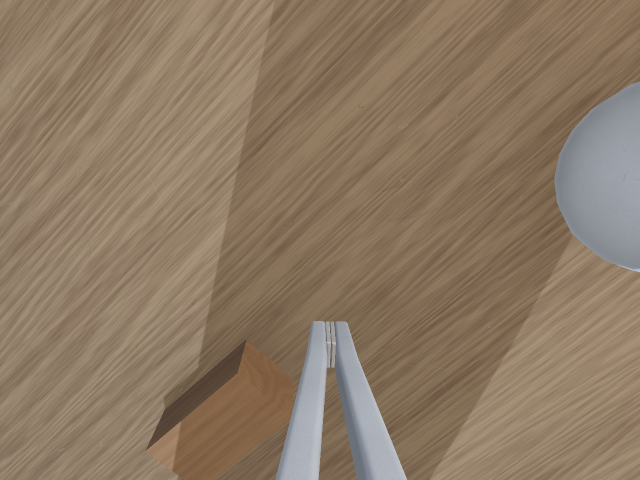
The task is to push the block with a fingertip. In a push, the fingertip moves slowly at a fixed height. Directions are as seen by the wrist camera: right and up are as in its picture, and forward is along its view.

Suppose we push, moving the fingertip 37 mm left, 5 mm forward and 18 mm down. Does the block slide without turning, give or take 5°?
No.

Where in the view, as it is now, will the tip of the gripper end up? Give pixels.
(244, 370)

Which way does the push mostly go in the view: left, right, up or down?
left

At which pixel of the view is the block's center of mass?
(223, 413)

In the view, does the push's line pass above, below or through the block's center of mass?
Above it
